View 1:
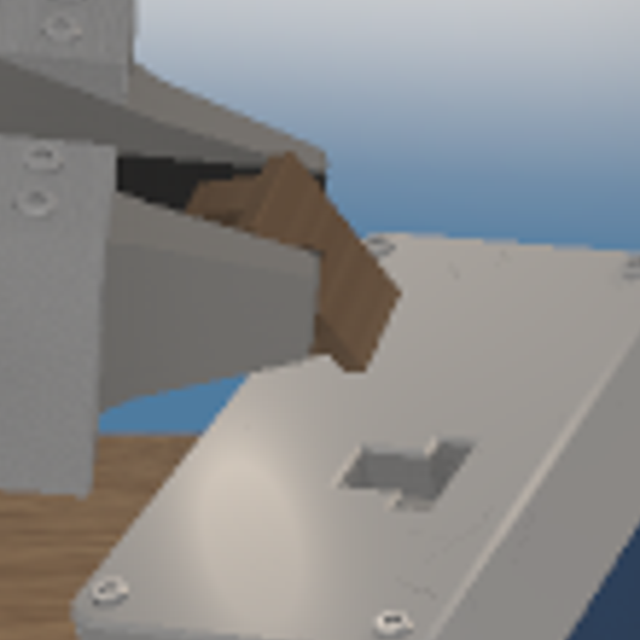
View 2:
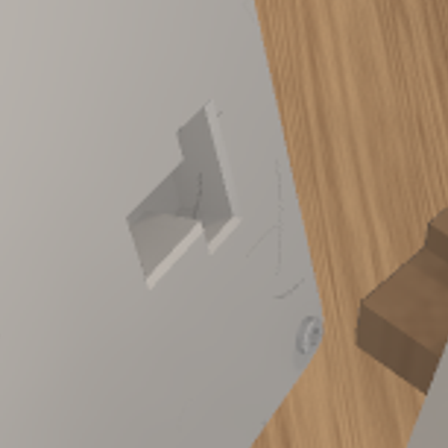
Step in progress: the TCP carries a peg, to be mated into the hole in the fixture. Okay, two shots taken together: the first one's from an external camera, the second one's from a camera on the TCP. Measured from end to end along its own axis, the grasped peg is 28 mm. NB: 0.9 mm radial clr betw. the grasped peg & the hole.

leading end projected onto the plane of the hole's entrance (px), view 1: x=381, y=490
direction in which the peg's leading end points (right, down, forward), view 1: [0.41, 0.64, 0.65]
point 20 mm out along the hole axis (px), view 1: x=368, y=346
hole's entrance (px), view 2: x=185, y=205
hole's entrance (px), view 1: x=399, y=469
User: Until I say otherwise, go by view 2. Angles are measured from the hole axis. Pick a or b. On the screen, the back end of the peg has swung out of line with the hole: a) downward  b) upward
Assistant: a
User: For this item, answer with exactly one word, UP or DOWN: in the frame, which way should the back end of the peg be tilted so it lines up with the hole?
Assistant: UP
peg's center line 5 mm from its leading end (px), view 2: x=437, y=310
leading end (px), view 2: x=398, y=284
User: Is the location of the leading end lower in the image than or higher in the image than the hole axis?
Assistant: lower
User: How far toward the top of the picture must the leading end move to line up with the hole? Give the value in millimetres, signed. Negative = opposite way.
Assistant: 3.7
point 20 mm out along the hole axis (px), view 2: x=352, y=237
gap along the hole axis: 24.6 mm
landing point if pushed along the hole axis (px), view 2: x=194, y=242
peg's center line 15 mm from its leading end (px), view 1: x=283, y=261
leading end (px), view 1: x=343, y=337
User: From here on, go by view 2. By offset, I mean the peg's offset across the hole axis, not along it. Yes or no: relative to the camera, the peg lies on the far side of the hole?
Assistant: Yes
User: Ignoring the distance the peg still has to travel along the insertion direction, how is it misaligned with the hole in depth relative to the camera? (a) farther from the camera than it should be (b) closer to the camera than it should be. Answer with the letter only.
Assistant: a
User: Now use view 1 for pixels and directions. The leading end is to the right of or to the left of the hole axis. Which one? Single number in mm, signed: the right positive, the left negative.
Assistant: -2.9
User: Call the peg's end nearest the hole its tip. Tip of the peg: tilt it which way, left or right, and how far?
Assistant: 20° to the left
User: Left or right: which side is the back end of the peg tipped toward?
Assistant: Left
